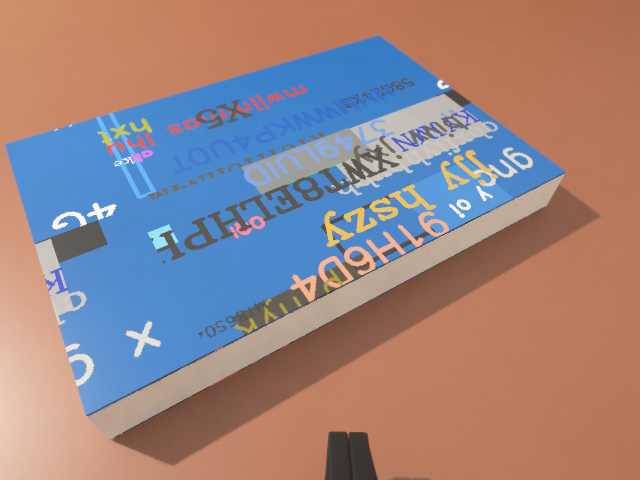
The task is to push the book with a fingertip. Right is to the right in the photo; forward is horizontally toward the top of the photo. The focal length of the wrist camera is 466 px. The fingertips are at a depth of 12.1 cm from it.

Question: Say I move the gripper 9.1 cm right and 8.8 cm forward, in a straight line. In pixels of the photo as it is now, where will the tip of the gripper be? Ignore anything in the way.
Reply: (575, 208)

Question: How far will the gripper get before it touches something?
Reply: All the way
